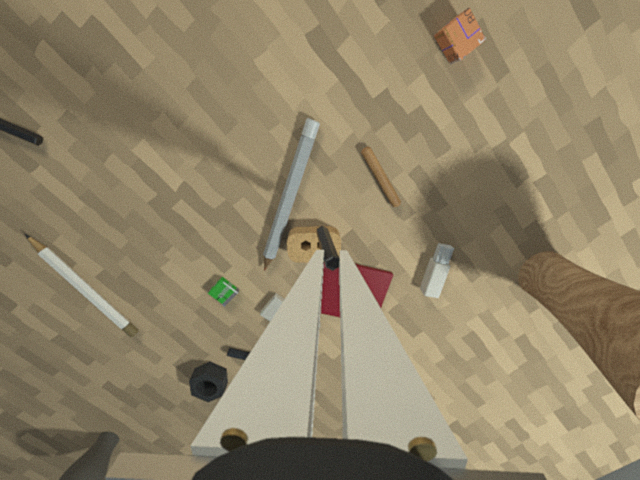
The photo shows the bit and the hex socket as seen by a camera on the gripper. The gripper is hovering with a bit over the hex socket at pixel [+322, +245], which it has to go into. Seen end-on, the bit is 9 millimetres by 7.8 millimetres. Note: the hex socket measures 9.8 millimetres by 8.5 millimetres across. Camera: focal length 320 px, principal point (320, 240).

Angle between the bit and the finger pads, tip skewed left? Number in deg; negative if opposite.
8
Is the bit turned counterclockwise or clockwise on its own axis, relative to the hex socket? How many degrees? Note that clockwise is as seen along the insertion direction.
clockwise, 2 degrees
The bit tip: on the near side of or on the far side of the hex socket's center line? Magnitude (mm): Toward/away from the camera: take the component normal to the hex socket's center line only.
near side, 23 mm
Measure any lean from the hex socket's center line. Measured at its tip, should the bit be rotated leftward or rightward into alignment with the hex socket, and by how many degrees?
Rightward, 5°
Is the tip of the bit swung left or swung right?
It's swung left.
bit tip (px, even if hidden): (322, 231)
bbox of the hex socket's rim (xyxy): [316, 239, 327, 250]
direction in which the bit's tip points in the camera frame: [-0.10, -0.36, 0.93]
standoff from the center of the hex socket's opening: 30 mm
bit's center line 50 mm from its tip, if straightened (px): (324, 261)
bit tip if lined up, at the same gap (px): (323, 260)
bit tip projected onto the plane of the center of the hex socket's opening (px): (320, 218)
